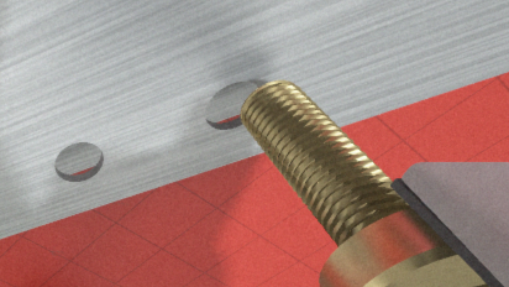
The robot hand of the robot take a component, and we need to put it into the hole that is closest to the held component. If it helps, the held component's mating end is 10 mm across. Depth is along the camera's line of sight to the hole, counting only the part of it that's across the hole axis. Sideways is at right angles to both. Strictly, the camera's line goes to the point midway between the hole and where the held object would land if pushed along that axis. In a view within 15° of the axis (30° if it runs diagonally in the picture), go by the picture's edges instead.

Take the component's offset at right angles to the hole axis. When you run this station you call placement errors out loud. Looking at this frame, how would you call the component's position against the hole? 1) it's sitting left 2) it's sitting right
2
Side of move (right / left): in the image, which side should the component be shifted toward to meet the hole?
Left
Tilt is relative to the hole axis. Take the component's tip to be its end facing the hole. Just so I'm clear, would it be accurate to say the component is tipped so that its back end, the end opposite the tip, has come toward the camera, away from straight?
No
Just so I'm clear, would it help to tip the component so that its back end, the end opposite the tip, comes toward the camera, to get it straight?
Yes
